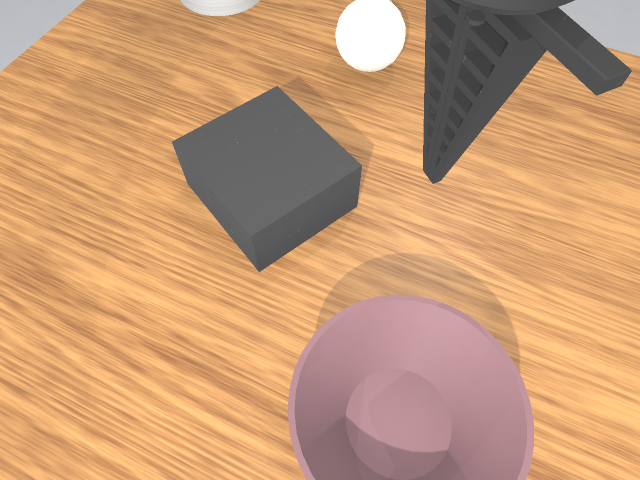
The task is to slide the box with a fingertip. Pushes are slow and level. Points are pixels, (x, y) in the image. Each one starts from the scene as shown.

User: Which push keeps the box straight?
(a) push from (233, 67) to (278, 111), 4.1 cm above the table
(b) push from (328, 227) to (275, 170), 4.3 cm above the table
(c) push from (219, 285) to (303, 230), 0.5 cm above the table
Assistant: (b)
